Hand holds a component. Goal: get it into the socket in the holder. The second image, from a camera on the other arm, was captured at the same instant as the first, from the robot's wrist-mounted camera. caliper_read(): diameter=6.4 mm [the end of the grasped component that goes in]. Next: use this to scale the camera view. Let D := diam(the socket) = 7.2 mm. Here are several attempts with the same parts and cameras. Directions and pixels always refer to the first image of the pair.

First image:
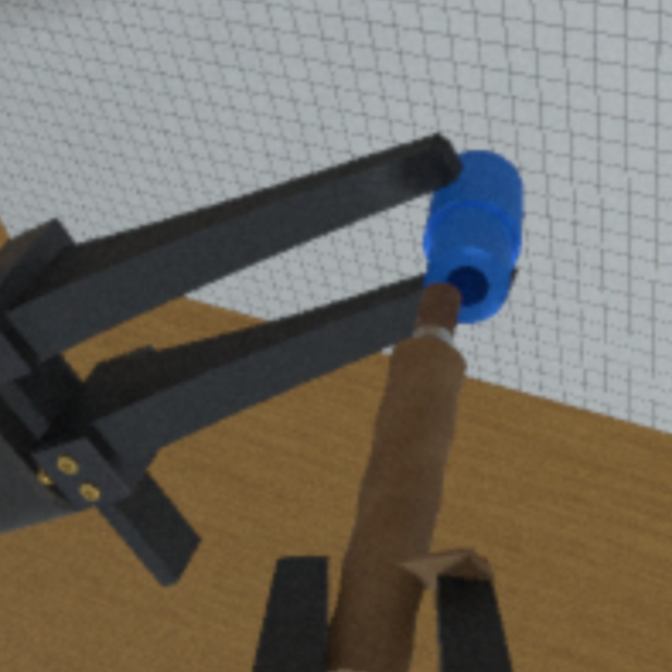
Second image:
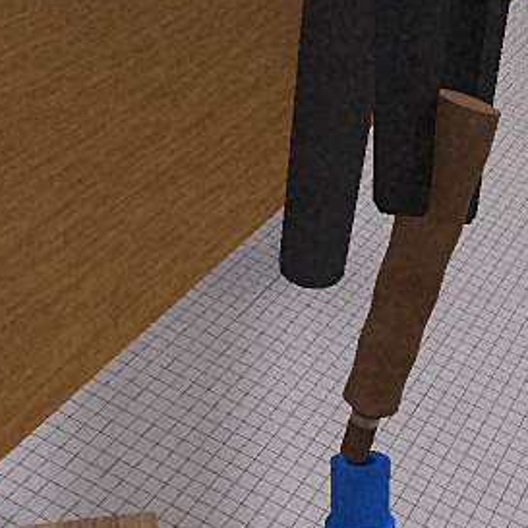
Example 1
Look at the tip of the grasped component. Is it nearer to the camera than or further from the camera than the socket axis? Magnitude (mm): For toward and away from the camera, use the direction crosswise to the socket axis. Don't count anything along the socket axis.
0.7 mm further
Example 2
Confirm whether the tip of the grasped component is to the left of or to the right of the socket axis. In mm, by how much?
3.6 mm left
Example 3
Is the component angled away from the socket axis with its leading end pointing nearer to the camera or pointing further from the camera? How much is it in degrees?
21° nearer
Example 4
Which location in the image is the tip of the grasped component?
(442, 295)
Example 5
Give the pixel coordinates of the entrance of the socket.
(466, 286)
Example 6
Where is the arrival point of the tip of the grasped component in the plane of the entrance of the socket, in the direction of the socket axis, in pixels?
(443, 286)
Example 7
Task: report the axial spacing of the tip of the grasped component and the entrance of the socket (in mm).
2.8

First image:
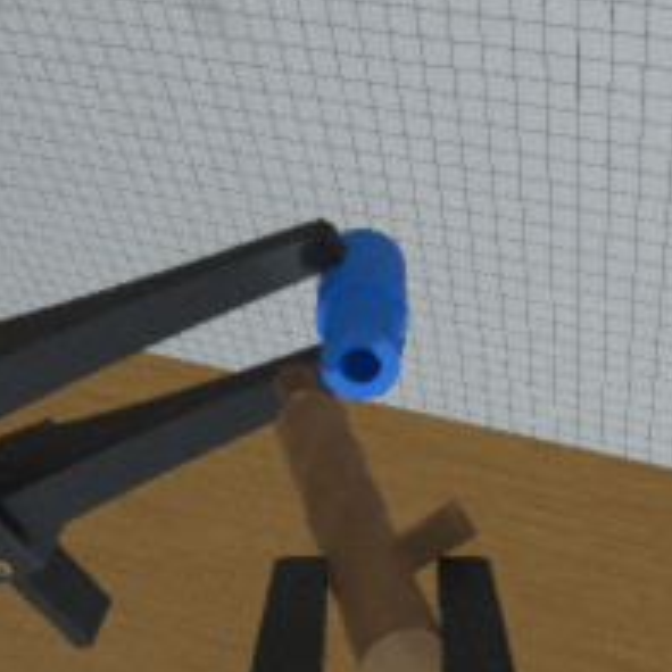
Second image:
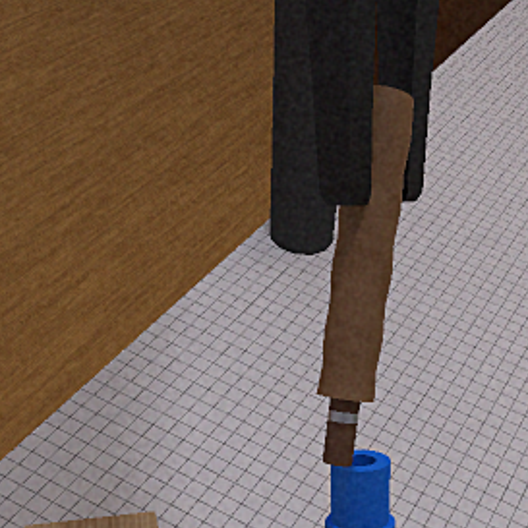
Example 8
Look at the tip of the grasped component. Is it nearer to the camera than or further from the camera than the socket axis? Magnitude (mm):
1.6 mm further
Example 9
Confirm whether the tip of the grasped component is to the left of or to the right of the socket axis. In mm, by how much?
11.2 mm left
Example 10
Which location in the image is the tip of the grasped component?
(293, 379)
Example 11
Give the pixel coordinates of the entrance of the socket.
(360, 366)
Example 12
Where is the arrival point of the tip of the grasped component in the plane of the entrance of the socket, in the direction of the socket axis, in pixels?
(294, 369)
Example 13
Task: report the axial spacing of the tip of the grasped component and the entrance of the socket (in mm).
3.1

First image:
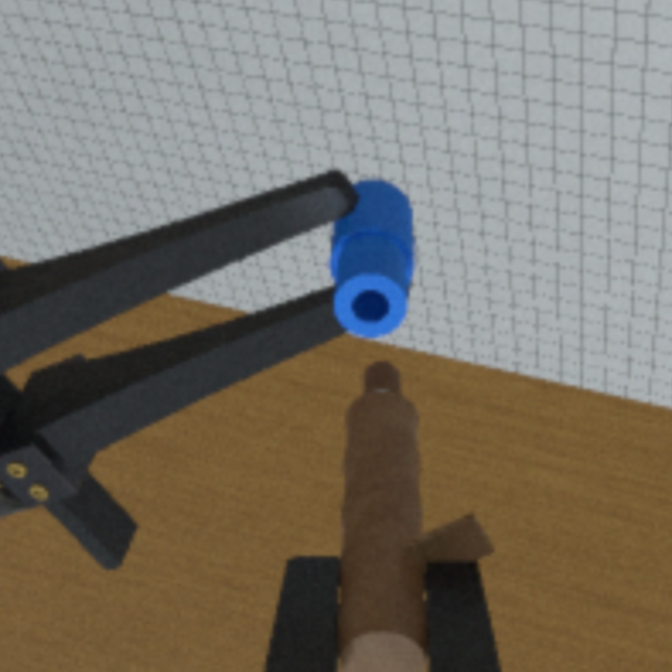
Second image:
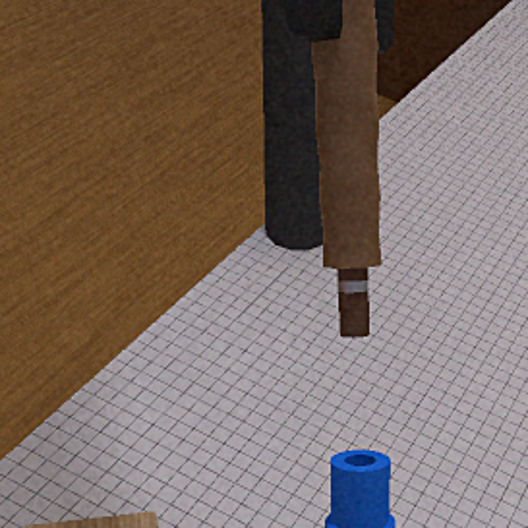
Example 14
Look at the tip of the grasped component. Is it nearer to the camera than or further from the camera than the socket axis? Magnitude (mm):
2.7 mm nearer
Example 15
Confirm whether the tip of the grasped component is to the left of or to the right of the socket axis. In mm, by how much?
2.2 mm right
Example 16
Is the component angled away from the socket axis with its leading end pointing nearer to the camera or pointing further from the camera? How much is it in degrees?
3° further
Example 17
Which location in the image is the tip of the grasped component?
(381, 376)
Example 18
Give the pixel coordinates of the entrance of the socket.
(370, 306)
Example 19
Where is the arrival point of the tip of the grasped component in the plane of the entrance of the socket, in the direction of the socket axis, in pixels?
(382, 294)
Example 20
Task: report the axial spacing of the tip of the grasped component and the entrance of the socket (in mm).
27.0

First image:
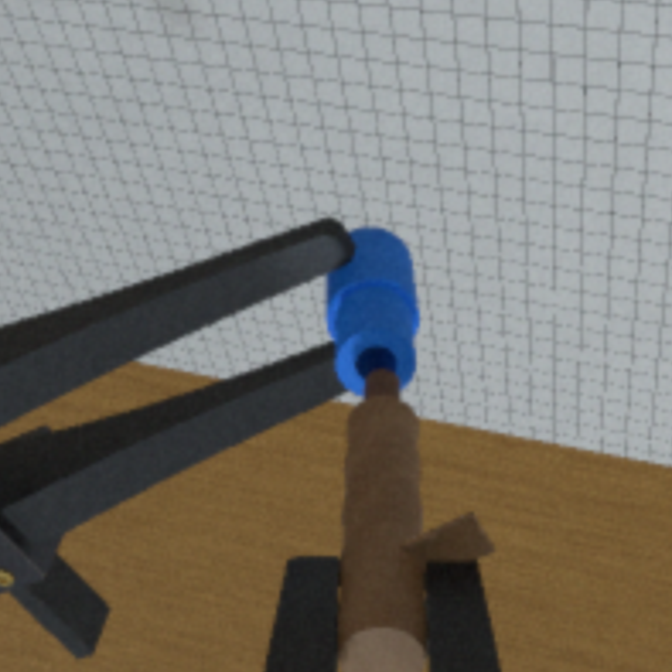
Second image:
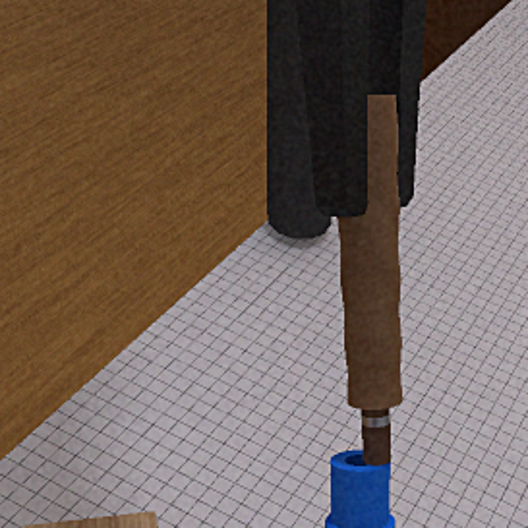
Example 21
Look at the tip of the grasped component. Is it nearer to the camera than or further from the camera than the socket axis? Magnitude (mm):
3.8 mm further
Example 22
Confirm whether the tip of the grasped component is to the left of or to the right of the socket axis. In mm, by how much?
0.8 mm right
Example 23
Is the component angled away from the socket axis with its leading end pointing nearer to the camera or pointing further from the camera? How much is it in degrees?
2° further
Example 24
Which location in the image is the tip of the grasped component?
(382, 384)
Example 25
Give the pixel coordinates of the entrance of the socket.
(376, 364)
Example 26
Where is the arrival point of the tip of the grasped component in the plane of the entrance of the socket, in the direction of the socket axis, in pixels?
(382, 383)
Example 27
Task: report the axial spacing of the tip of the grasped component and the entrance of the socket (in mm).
0.3

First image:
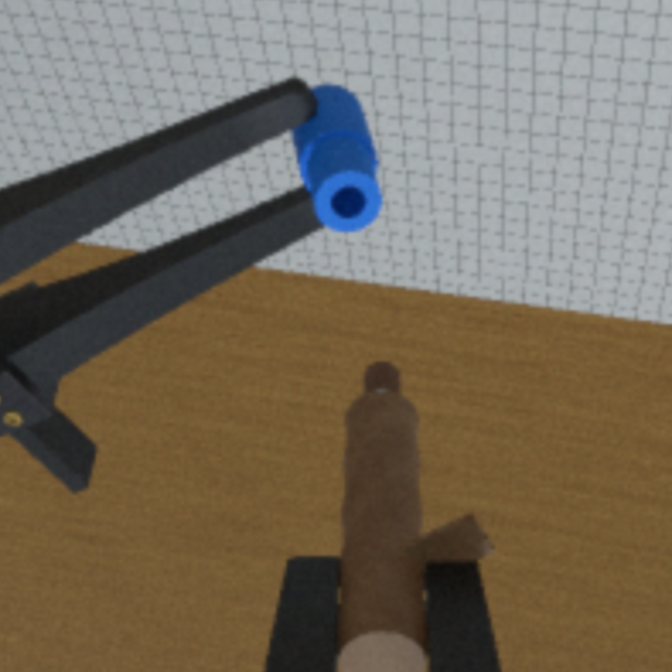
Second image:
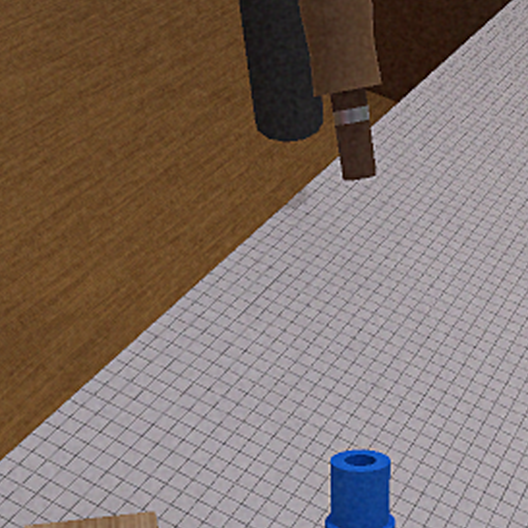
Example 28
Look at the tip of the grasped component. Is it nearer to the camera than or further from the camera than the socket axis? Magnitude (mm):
0.5 mm further
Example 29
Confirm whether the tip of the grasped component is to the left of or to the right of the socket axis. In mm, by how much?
2.0 mm left
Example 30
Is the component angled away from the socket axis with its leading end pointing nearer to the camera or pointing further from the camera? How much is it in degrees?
7° further
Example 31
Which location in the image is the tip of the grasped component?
(381, 376)
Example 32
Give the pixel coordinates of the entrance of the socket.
(348, 202)
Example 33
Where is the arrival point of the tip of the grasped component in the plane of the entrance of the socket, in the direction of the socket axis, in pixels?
(339, 207)
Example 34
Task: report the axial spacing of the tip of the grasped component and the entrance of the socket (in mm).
56.7

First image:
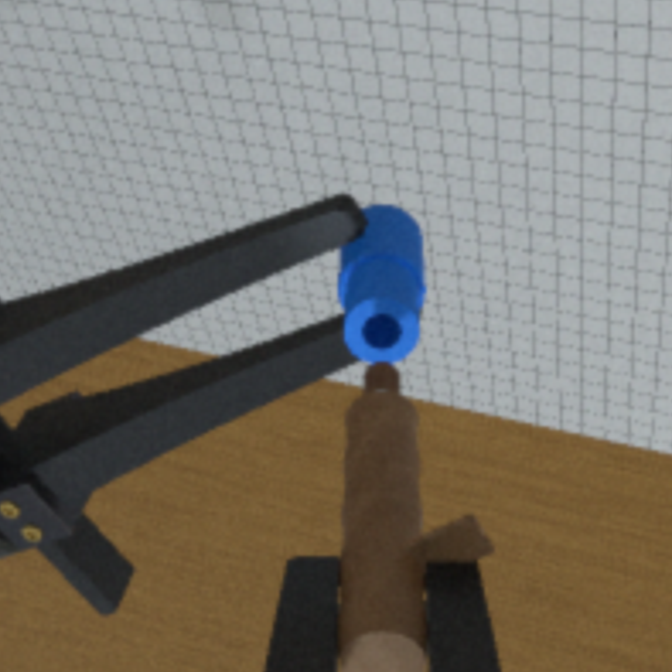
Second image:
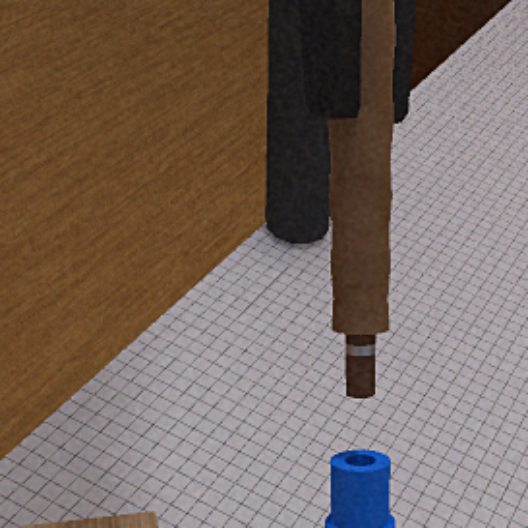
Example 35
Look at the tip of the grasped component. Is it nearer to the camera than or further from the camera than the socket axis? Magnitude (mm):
0.0 mm
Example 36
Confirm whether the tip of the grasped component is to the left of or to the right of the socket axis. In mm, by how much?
0.0 mm
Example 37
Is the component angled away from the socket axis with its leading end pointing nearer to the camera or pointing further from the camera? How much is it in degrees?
0°
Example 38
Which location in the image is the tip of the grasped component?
(381, 376)
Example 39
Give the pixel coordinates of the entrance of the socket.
(381, 331)
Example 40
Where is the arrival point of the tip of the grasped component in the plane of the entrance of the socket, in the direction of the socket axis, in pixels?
(381, 331)
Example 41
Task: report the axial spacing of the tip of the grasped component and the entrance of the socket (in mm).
15.1
